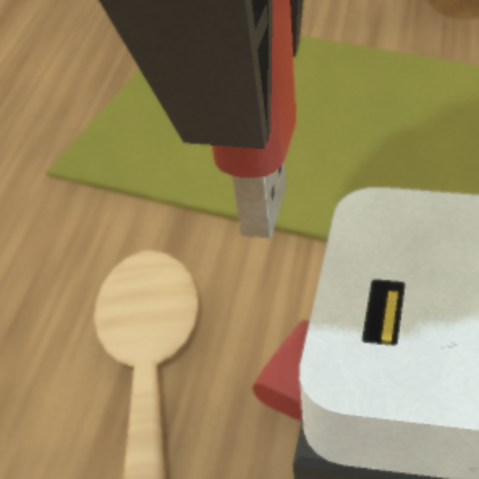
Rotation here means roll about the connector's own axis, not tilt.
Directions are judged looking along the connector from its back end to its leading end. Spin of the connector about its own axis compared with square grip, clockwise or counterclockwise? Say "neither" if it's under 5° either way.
neither
